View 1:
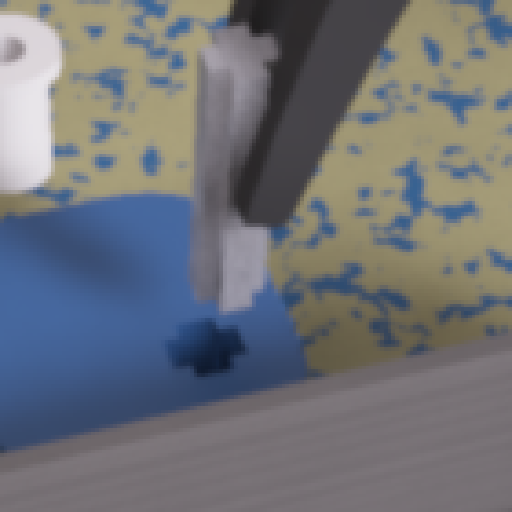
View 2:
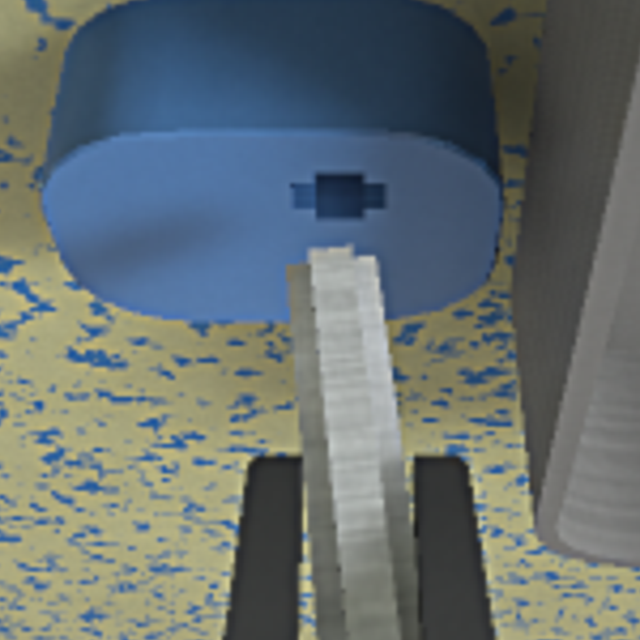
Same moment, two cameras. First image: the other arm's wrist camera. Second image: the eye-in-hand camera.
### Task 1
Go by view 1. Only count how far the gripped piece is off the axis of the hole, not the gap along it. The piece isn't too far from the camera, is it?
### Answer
Yes, it is.

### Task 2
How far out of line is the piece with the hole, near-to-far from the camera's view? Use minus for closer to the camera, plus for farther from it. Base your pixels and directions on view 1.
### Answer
+1.4 mm

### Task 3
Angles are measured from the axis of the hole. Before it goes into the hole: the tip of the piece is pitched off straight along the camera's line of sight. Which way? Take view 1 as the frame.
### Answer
Away from the lens

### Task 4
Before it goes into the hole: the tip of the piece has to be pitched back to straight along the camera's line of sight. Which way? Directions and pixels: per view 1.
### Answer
Toward the lens

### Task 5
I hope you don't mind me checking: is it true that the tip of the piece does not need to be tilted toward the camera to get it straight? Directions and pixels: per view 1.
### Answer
No

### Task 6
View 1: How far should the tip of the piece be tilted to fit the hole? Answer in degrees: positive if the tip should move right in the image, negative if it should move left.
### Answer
+2°

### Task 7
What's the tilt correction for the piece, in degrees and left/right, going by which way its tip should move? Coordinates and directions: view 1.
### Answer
2° right

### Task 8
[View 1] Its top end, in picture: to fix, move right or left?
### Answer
left

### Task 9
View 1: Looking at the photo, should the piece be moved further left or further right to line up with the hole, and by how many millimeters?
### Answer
Further left, 2.2 mm

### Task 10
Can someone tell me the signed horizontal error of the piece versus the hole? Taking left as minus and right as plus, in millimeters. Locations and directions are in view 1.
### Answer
+2.2 mm
